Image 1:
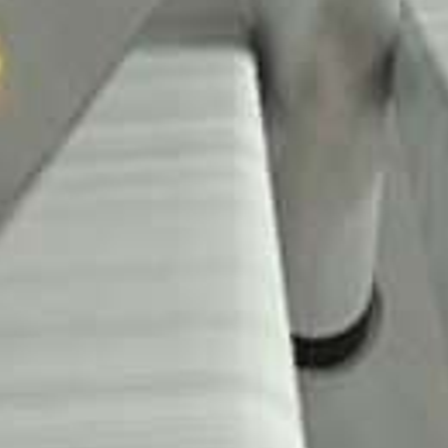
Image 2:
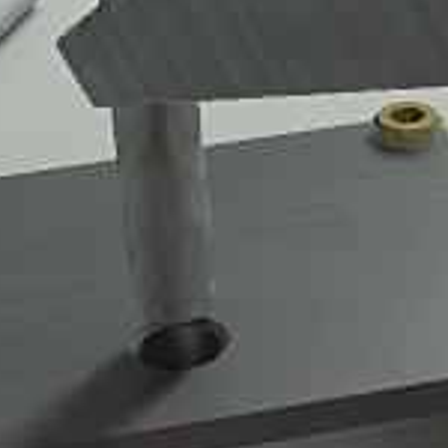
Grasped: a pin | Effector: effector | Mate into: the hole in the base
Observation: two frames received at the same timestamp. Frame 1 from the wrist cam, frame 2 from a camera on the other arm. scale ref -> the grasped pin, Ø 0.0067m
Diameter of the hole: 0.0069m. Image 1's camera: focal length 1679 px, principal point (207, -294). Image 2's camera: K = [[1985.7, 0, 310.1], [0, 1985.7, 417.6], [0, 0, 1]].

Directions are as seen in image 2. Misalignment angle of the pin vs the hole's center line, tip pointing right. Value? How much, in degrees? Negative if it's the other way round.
-0.1

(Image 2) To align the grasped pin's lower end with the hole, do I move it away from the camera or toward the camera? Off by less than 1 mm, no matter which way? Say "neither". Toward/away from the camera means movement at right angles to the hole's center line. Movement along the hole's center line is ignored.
neither
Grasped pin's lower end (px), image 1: (313, 279)
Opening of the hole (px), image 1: (313, 307)
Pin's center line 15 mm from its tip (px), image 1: (317, 157)
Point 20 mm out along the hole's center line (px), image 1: (318, 148)
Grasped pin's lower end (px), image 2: (174, 301)
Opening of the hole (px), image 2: (179, 341)
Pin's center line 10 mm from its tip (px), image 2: (163, 192)
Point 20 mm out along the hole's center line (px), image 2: (157, 124)
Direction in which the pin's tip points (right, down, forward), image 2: [0.04, 0.81, 0.58]
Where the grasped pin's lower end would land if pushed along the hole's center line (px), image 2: (178, 342)
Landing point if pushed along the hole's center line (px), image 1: (312, 307)
